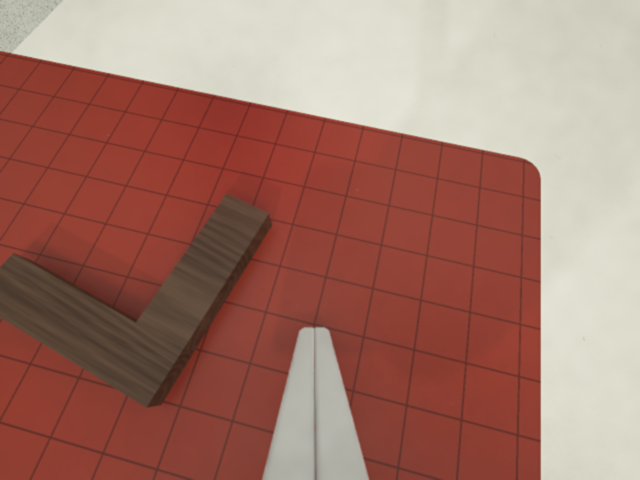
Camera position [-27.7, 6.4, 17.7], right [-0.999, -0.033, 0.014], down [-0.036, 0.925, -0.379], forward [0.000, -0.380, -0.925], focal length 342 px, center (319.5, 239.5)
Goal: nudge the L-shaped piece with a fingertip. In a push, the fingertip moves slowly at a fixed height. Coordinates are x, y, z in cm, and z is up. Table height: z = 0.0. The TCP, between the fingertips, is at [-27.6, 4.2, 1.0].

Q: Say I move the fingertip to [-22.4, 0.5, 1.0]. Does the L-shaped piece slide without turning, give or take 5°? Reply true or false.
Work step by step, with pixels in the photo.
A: The push goes from [314, 330] to [216, 251].
In the photo, it goes mostly left.
The center of mass is at [141, 300].
The push's line passes above the center of mass.
Pushing left, above the center of mass, turns it counterclockwise.
Answer: false
